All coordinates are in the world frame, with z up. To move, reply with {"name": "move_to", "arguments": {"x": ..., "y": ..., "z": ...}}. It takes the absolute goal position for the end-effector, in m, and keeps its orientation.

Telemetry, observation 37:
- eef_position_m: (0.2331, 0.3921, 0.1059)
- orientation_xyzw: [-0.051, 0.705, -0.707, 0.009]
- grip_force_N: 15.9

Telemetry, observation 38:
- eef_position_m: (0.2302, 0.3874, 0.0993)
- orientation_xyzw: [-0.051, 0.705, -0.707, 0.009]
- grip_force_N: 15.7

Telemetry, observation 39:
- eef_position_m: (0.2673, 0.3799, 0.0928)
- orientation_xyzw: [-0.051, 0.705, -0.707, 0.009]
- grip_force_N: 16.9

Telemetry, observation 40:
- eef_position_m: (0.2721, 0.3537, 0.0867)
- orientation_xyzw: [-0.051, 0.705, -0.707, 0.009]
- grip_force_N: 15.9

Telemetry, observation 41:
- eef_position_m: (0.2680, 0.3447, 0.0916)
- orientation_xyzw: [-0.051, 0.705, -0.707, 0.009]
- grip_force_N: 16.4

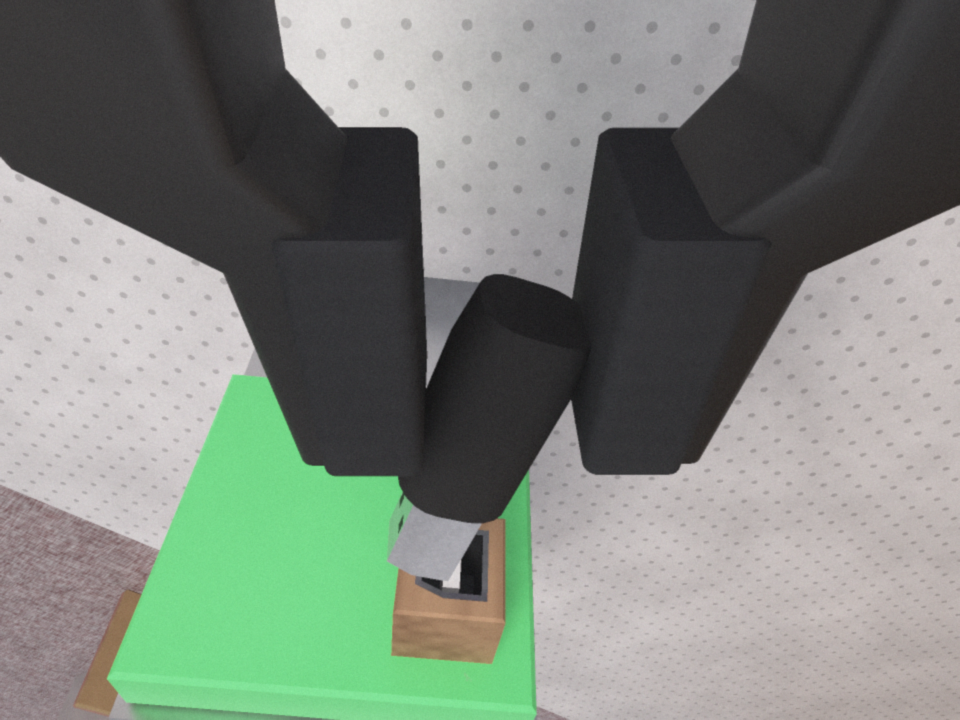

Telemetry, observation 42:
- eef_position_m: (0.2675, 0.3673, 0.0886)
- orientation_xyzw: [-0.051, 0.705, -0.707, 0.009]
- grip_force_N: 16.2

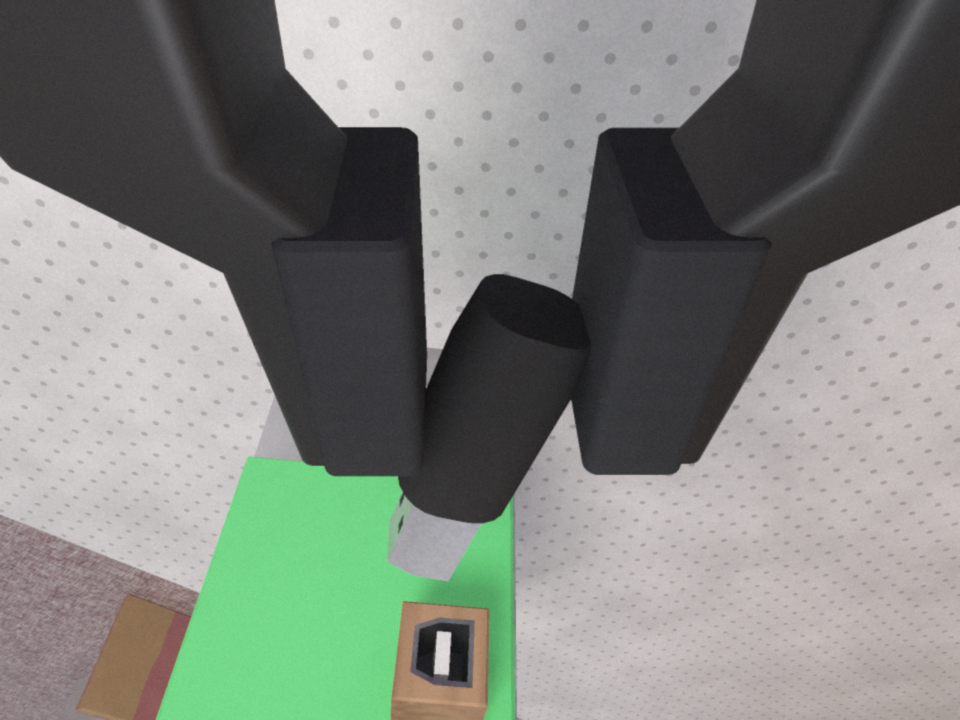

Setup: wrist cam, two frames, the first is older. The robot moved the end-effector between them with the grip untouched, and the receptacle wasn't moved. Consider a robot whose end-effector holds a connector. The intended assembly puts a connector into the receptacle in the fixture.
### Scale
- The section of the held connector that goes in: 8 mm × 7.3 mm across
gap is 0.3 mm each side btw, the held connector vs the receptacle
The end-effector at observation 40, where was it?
(0.2721, 0.3537, 0.0867)
